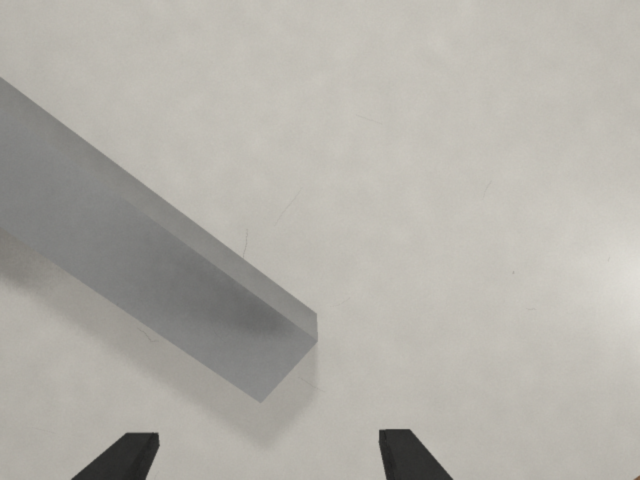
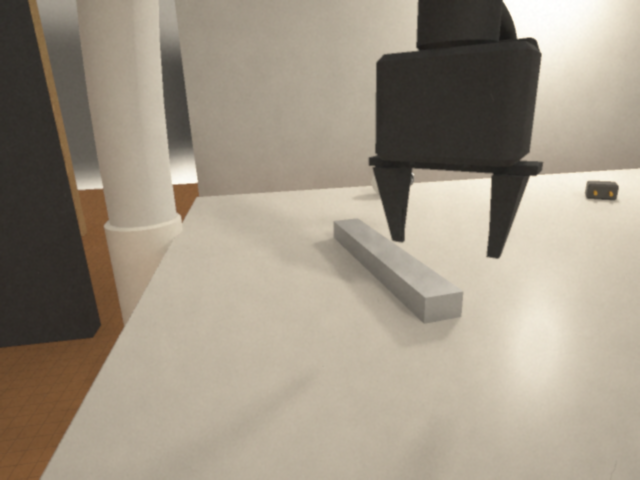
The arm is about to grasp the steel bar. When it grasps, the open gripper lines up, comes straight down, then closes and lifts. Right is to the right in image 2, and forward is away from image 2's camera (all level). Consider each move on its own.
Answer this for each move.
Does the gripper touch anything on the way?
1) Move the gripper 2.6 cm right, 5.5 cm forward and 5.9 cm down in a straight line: Yes
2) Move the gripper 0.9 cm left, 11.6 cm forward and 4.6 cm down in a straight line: Yes
